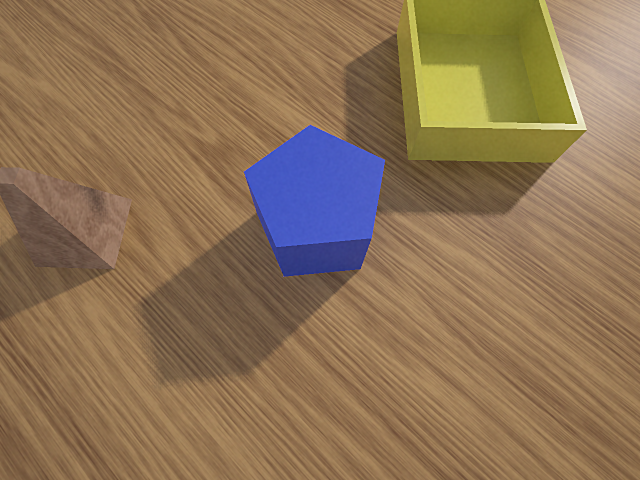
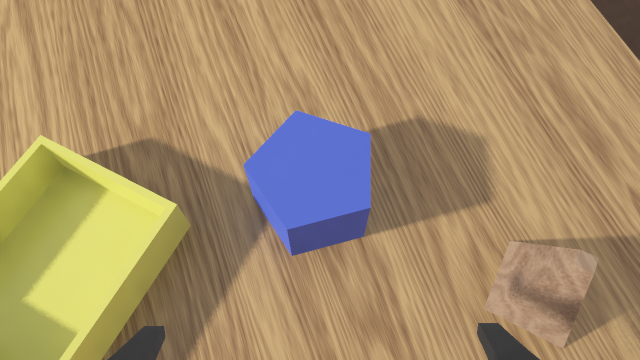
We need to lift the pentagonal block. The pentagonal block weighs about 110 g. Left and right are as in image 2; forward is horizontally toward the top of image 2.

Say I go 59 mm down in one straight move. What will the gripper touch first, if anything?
Nothing
